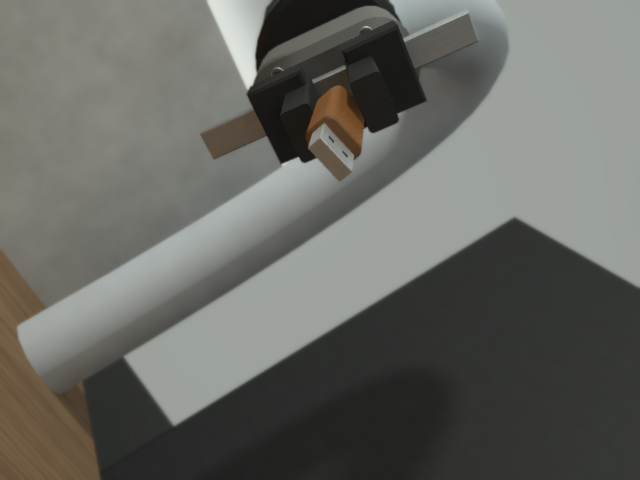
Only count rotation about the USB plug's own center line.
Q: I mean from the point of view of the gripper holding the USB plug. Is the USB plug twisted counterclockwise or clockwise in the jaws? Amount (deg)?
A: 18° clockwise
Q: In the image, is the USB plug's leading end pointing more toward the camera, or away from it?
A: toward
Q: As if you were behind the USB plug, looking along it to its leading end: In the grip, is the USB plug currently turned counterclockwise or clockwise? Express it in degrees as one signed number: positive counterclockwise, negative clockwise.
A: -18
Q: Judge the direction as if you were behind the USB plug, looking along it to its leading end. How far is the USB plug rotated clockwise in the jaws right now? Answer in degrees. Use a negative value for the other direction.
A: +18
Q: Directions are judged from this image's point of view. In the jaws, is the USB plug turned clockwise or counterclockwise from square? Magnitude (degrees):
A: 18° counterclockwise
